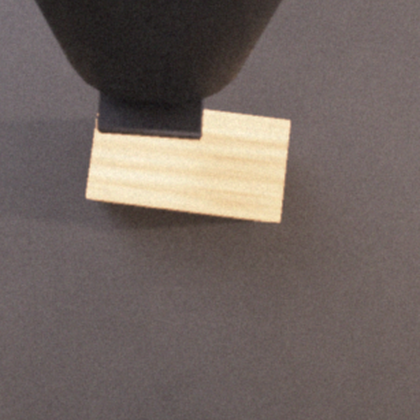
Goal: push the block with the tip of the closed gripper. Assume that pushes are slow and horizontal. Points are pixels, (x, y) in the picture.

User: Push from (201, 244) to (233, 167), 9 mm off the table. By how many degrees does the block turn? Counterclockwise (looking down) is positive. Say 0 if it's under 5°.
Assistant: 44

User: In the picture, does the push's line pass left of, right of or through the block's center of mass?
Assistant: Right of it
